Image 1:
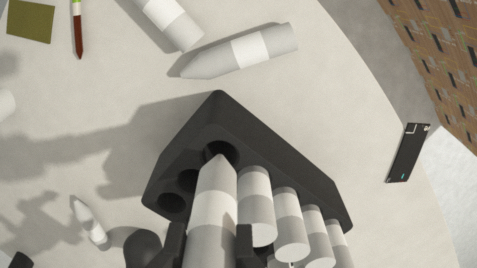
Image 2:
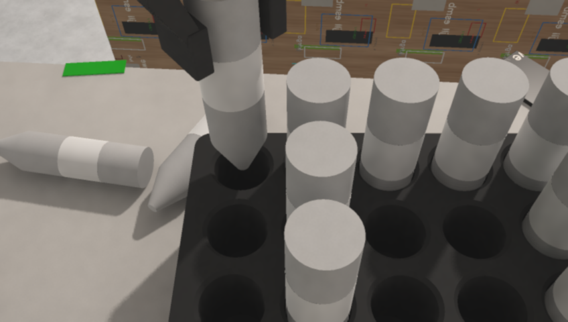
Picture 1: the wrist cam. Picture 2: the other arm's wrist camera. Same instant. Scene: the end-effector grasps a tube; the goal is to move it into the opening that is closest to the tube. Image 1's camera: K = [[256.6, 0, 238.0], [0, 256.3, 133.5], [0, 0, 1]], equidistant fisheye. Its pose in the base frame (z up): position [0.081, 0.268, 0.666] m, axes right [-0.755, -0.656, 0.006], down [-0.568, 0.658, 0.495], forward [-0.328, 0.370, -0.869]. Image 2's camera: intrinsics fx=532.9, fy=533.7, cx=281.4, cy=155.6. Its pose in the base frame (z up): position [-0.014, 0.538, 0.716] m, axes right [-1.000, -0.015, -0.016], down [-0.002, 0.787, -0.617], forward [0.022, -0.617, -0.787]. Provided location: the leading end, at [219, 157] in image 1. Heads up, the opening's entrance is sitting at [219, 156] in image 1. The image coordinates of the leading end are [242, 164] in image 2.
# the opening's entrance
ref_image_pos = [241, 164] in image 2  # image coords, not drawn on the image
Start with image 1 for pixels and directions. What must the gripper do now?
It's lined up and straight, so push it straight in.
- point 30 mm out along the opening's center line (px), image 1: [217, 180]
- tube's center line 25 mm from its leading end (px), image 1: [217, 176]
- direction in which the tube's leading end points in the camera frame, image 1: [0.00, -0.49, 0.87]
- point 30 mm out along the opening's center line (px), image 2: [237, 127]
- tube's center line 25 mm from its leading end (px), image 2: [238, 133]
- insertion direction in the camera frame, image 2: [0.02, 0.62, 0.79]
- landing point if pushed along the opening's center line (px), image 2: [242, 164]
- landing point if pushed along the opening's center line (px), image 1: [219, 157]
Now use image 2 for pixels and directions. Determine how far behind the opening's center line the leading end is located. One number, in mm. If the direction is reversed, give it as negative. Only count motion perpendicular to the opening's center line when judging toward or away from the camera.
-0.1
